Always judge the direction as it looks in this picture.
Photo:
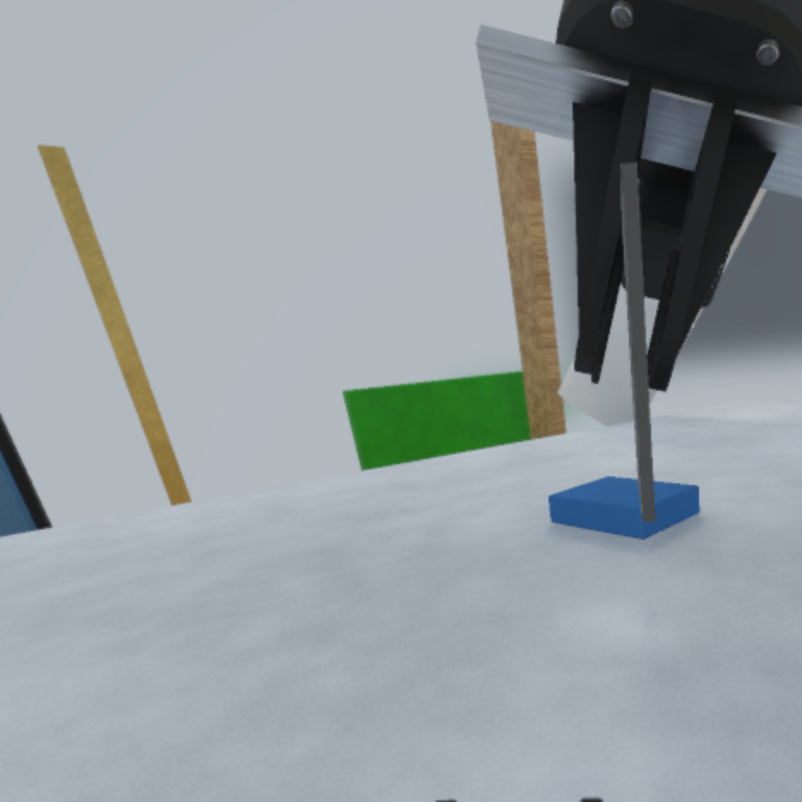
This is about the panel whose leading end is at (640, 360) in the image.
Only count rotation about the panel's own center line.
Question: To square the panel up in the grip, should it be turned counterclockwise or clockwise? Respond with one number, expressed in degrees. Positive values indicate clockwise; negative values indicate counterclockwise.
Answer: 17
